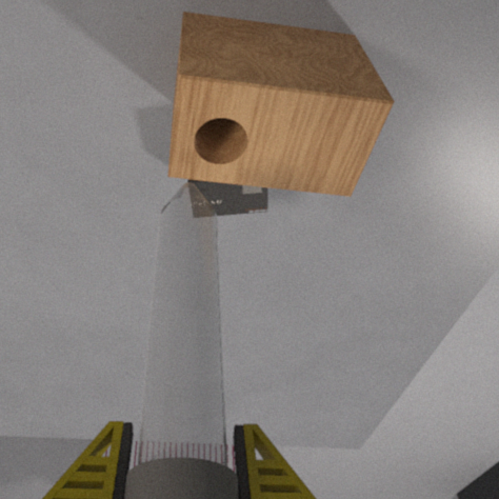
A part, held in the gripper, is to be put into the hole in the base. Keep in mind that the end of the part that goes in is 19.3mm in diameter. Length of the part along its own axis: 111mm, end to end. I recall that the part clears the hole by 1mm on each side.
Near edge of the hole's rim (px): (221, 117)
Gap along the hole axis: 27.9 mm
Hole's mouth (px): (220, 142)
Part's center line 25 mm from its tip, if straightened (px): (187, 235)
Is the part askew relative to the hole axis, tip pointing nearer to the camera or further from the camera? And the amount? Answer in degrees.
0°
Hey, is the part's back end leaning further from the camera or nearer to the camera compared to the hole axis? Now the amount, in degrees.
0°
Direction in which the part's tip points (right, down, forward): [0.01, -0.71, 0.71]
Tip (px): (188, 187)
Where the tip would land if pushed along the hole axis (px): (189, 144)
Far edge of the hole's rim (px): (220, 164)
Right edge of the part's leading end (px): (195, 187)
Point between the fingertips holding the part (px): (183, 428)
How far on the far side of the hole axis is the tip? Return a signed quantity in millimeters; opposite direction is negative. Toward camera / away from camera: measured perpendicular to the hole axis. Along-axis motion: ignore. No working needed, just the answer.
0.9
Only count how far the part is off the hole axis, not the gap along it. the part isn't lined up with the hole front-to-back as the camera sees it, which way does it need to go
forward, toward the camera
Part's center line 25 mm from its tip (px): (187, 235)
